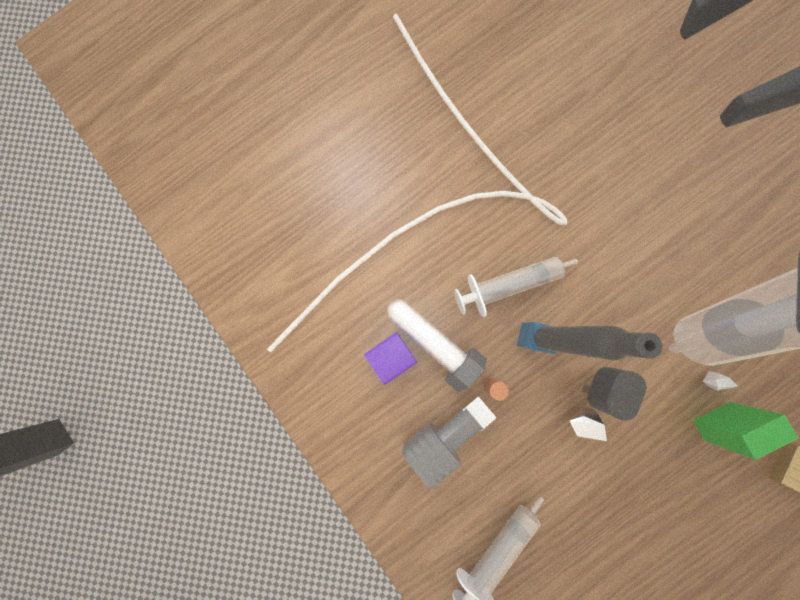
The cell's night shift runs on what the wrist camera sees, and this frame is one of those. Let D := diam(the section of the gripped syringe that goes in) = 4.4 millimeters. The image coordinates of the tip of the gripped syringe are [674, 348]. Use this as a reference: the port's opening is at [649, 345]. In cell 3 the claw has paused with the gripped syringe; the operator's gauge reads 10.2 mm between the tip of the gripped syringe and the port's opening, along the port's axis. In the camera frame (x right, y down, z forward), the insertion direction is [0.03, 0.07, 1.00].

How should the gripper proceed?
Tilt the gripped syringe's tail end 14° toward the bottom of the picture and 10° further from the camera, pivoting on its tip. Move the gripped syringe 2 mm nearer to the camera. Then guide it straight in.

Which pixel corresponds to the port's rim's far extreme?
[655, 346]

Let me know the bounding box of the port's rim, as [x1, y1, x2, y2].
[644, 340, 655, 351]

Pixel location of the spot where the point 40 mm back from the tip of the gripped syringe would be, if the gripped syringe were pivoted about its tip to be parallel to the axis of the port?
[798, 357]

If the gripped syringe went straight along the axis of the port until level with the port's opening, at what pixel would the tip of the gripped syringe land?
[654, 346]

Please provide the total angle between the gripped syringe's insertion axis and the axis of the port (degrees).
17°
